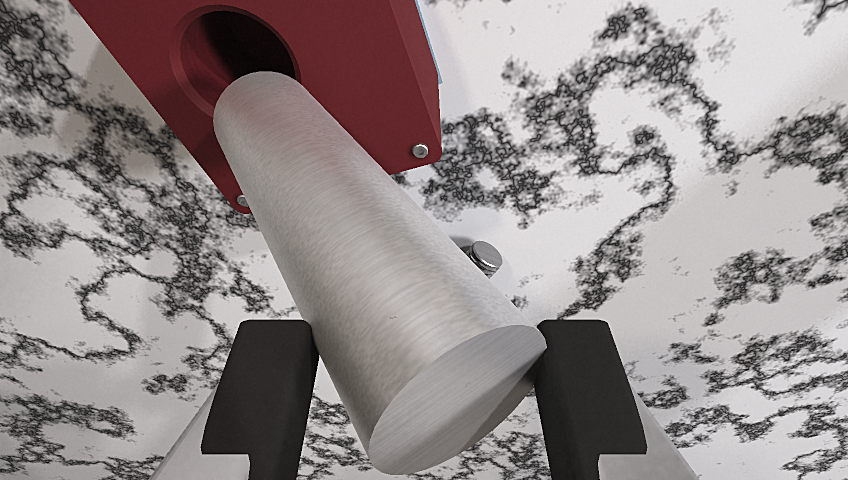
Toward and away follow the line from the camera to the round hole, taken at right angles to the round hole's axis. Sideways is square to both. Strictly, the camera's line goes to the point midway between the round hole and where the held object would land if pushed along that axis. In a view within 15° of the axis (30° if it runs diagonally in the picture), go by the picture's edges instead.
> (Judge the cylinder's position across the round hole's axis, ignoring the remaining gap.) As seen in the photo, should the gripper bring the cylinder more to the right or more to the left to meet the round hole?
It should bring it more to the left.
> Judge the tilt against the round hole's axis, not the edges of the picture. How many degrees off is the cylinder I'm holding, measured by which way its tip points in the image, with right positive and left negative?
-20°
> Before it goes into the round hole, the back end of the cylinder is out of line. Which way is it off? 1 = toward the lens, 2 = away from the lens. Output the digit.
1
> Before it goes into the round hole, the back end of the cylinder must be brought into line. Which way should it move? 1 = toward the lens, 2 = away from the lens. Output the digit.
2
